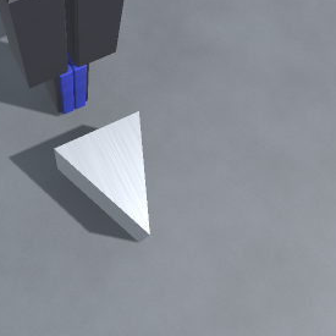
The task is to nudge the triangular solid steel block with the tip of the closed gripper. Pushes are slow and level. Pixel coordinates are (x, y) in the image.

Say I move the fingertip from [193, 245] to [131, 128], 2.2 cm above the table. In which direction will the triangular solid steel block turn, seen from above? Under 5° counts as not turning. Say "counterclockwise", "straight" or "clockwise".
counterclockwise

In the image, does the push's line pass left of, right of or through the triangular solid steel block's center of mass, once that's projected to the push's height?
Right of it

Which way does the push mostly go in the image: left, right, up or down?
up
